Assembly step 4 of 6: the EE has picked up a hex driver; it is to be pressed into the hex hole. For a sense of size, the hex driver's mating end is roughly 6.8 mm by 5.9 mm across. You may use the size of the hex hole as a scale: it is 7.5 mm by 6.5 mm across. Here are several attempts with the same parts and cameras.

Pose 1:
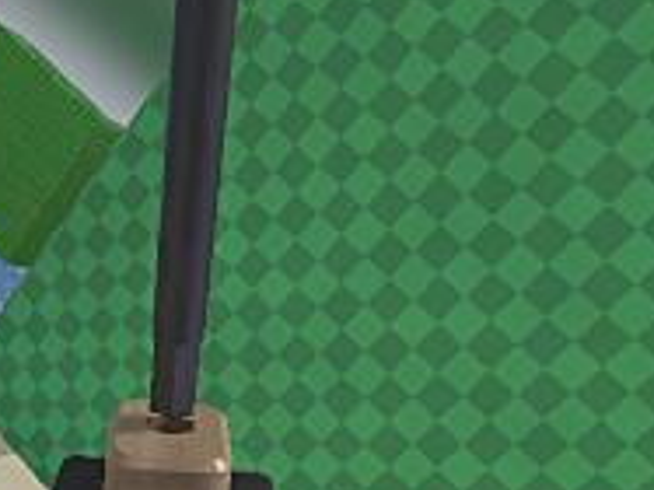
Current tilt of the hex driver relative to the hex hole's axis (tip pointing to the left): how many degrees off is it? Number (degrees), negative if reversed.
0

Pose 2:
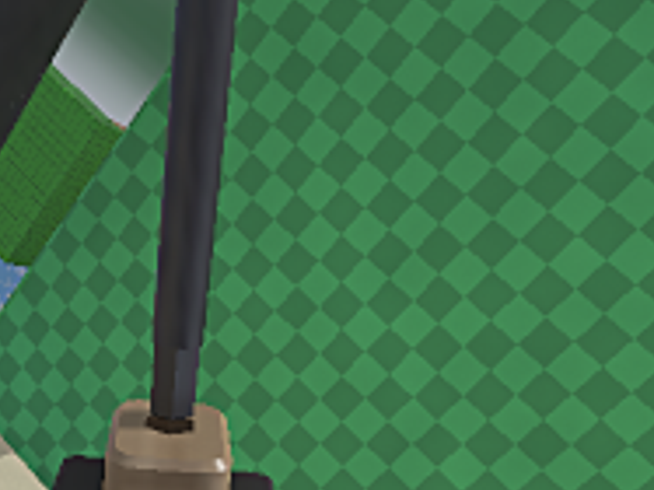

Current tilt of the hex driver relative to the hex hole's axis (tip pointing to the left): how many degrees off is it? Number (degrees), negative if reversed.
0

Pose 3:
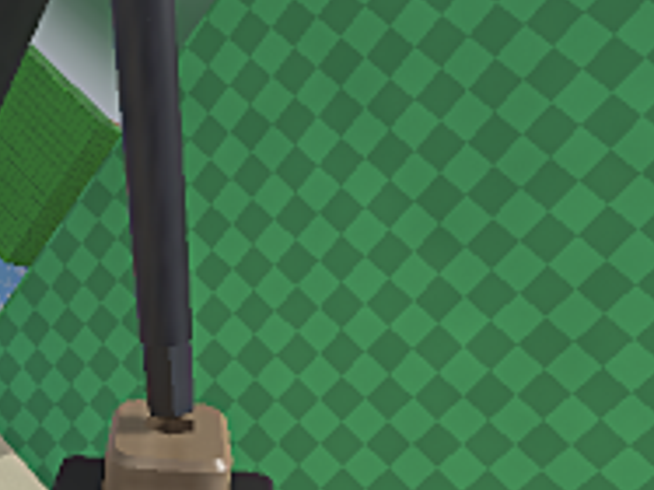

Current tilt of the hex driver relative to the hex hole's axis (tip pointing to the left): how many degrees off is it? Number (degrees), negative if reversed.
-8

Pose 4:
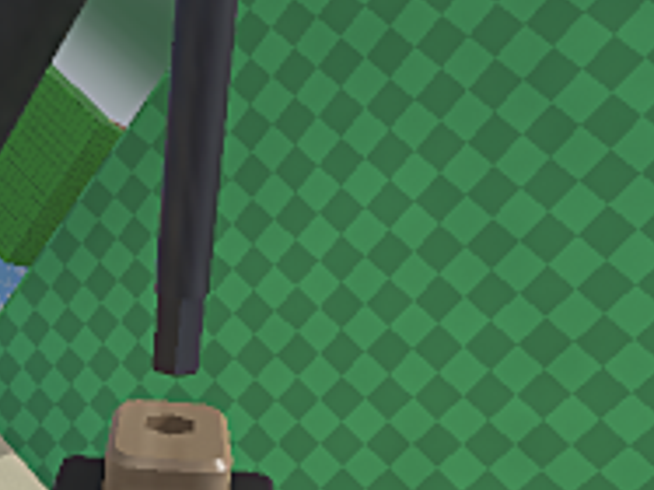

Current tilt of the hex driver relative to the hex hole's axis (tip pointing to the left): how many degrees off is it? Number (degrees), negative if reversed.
0
